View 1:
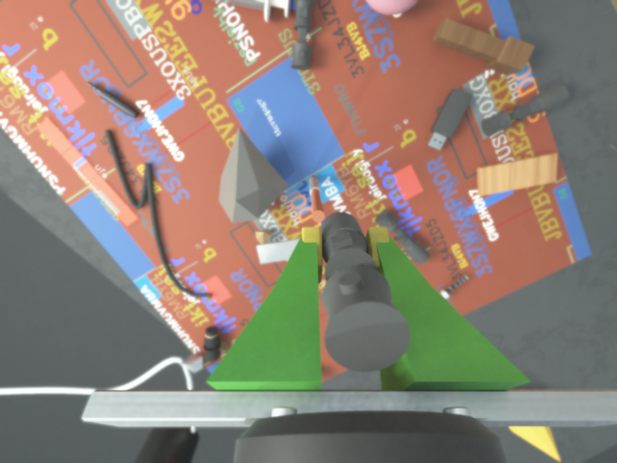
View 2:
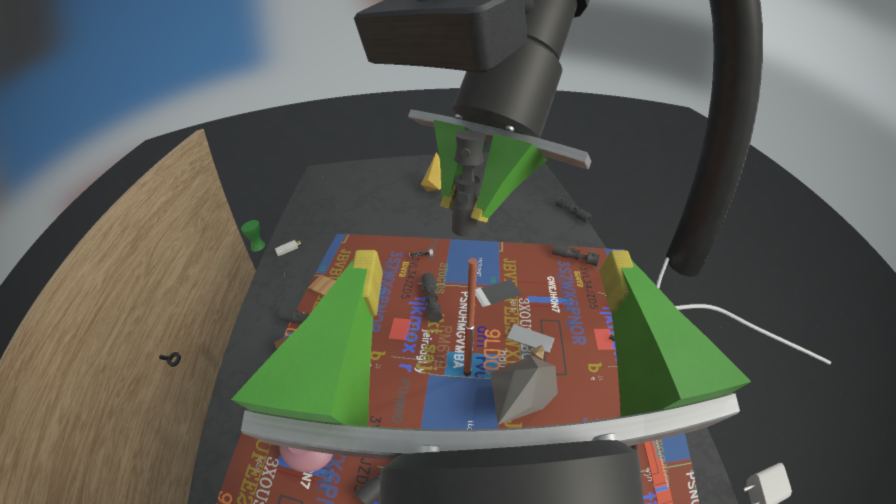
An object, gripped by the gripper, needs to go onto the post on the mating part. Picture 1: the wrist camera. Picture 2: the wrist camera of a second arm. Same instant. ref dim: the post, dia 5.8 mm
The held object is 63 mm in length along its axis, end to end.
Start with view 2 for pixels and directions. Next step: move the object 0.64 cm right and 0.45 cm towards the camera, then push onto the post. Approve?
No. Tilt the object's back end 2° left, pivoting on its leading end. Then make that move, and slide it straight on.
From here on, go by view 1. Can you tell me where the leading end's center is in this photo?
[340, 230]
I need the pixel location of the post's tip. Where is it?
[318, 216]
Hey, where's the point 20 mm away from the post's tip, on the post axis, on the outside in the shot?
[320, 228]
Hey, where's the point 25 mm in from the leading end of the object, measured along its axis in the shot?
[346, 257]
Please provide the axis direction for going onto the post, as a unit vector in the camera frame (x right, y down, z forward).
[0.00, -0.29, 0.96]
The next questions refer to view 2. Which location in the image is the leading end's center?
[464, 229]
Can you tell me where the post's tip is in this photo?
[472, 261]
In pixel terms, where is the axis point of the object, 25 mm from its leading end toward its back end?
[466, 195]
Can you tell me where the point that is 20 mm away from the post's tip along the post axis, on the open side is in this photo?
[473, 236]
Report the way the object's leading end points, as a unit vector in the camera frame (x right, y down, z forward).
[-0.04, 0.78, 0.62]
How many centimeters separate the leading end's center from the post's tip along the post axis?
2.21 cm
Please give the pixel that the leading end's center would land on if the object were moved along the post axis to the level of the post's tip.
[463, 256]
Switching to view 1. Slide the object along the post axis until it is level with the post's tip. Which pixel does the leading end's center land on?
[335, 217]
